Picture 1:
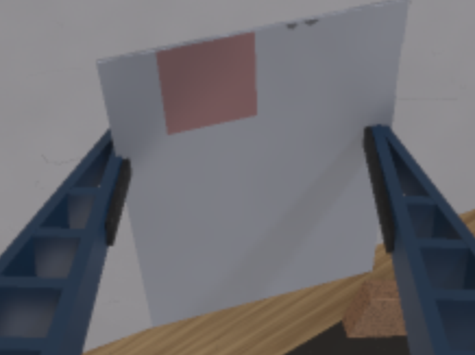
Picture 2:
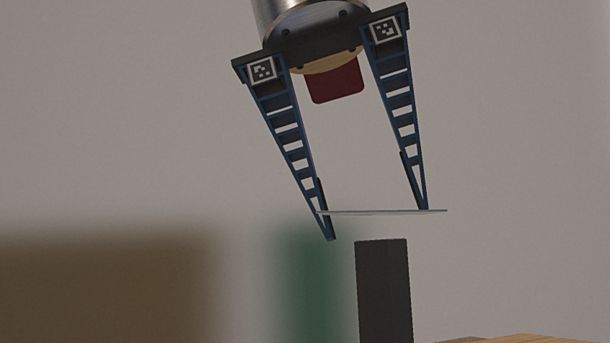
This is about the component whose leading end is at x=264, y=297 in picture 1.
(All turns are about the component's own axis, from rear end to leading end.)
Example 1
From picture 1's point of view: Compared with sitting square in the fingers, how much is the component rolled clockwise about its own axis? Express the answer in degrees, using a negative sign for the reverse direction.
-16.5
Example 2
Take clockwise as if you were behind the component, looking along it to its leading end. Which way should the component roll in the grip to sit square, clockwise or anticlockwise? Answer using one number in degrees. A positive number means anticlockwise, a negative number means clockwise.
-16.5
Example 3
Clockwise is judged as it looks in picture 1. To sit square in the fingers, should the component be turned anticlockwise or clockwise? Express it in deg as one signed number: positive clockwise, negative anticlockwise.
16.5
